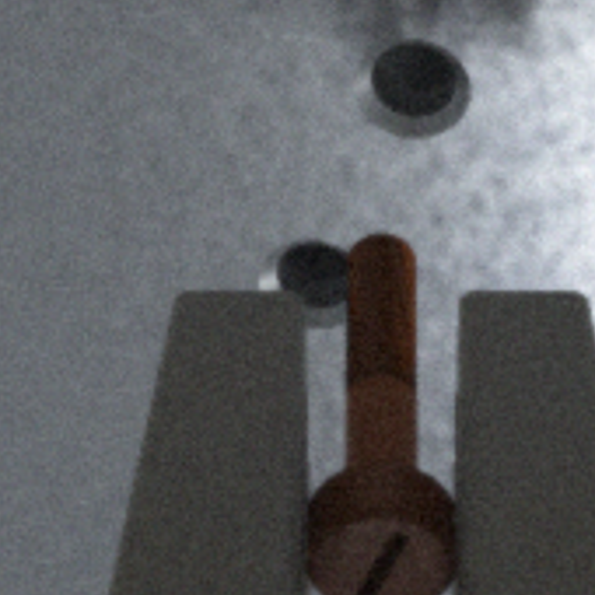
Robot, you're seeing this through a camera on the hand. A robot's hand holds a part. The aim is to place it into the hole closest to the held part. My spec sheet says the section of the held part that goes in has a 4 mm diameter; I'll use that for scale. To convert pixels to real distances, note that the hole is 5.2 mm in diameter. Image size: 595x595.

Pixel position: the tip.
[381, 258]
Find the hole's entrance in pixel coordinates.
[411, 89]
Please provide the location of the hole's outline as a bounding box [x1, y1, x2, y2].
[368, 51, 455, 125]
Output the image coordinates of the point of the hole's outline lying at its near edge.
[418, 52]
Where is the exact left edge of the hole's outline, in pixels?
[369, 80]
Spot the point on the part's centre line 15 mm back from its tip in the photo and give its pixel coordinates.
[381, 433]
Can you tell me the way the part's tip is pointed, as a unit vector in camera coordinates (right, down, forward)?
[0.00, -0.66, 0.75]
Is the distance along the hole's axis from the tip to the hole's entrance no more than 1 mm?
No
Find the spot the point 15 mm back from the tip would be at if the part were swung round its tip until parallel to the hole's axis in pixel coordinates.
[349, 427]
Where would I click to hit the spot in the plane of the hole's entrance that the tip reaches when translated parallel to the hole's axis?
[403, 146]
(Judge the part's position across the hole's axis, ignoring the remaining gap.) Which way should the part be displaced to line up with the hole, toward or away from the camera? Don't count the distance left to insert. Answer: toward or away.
toward
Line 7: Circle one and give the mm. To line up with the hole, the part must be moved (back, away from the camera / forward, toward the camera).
Forward, toward the camera, 4.1 mm
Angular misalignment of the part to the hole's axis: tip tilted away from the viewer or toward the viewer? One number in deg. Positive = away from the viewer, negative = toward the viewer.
0
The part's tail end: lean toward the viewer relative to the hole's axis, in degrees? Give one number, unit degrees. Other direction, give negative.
0
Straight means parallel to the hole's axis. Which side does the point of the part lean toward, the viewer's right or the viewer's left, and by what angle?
The viewer's left, 7°
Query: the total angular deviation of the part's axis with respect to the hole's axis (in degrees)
7°
